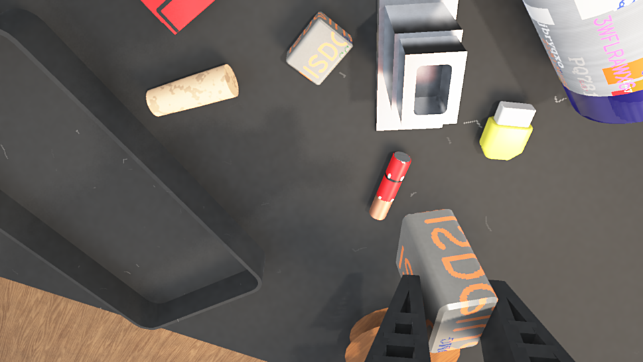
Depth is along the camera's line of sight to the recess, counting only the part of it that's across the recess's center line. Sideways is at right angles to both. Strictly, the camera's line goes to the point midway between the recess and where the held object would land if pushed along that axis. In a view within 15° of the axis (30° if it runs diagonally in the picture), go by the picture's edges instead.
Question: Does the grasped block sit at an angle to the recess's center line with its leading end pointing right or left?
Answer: Left
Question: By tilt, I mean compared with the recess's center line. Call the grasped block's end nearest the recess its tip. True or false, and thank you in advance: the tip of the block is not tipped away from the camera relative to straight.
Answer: True
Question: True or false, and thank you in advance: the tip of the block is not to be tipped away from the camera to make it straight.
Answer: False
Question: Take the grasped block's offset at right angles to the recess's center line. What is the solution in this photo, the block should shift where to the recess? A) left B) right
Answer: B
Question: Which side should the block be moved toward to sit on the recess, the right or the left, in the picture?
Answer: right
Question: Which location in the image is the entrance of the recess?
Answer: (432, 90)
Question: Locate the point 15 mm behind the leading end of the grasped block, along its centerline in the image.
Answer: (443, 287)
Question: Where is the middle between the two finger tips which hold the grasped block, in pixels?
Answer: (449, 297)
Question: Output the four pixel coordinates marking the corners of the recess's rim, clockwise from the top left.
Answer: (416, 65), (453, 63), (446, 114), (412, 115)
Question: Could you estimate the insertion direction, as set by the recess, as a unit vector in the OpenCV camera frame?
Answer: [0.01, -0.62, 0.78]
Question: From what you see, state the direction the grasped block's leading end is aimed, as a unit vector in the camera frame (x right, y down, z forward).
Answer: [-0.17, -0.68, 0.72]
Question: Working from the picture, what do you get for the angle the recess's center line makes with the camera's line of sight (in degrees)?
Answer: 30
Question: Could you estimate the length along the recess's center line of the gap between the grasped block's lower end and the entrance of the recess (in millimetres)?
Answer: 72.8
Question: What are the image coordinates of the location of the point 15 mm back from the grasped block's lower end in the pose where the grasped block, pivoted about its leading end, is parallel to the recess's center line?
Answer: (433, 285)
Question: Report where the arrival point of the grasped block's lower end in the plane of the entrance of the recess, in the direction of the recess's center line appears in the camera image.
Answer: (388, 97)
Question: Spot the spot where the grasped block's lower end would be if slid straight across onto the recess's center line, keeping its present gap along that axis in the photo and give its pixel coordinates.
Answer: (489, 228)
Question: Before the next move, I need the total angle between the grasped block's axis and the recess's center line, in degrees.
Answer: 11
